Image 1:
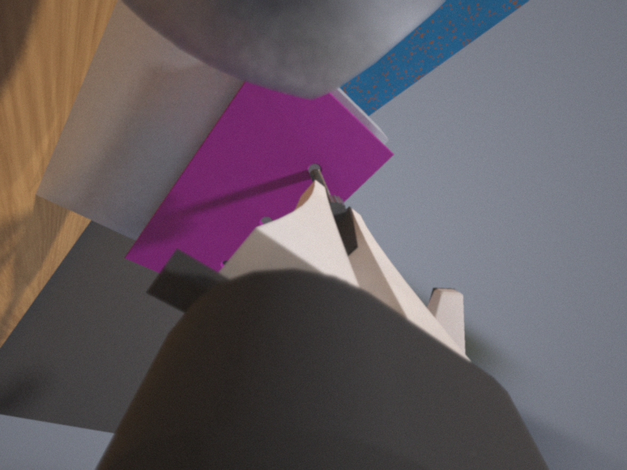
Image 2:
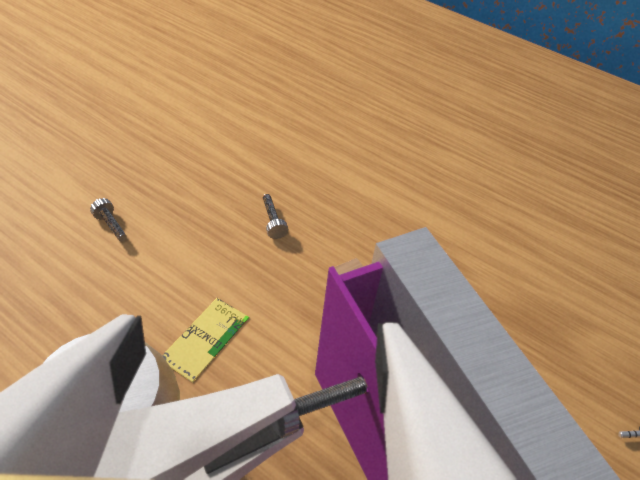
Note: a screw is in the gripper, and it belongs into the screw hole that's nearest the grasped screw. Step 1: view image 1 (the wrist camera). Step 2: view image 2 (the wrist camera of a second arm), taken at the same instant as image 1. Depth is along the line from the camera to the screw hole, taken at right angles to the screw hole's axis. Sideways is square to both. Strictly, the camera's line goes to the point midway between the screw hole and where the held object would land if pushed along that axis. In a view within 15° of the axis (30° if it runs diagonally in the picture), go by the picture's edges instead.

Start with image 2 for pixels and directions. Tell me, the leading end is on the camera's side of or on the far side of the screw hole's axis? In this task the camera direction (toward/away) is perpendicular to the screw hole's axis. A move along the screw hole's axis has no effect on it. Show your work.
Image 2: leading end at (362, 385), screw hole at (362, 383)
Image 1: leading end at (315, 173), screw hole at (314, 170)
Let g be the gap along the axis, d the offset away from image 2's camera, and s the offset downward in image 2
s ≈ 0.4 mm
In image 2 it looks 0.2 mm out along the axis: 0.95 g + 0.31 d = 0.2
In image 1 it looks 1.5 mm out along the axis: 0.46 g - 0.86 d + 0.24 s = 1.5
Solving: g = 0.6 mm, d = -1.3 mm
Answer: Camera's side
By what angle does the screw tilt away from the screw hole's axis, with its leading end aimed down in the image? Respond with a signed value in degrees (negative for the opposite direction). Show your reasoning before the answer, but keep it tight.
Leading end at (362, 385)
20 mm back along its center line: (311, 402)
If it were straight, that would be at (310, 407)
The difference has a component of 3.4 px up in the image
At about 3.12 px/mm, that's 3.4 / 3.12 = 1.1 mm
Its back end leans asin(1.1 / 20) = 3° that way, so its leading end points down in the image
Answer: +3
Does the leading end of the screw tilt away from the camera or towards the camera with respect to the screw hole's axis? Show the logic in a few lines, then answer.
If it were straight, the screw would be seen about 72° from end-on
It's seen about 62° from end-on
Its back end leans 72 - 62 = 10° towards the camera, so its leading end points away from the camera
Answer: Away
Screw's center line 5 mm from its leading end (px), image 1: (317, 178)
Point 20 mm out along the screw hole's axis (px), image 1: (318, 189)
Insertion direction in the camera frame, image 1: [-0.10, -0.62, 0.78]
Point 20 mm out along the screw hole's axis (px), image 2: (310, 405)
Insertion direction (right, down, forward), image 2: [0.90, -0.28, 0.33]
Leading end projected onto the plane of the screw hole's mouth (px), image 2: (364, 384)
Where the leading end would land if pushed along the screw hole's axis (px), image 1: (314, 172)
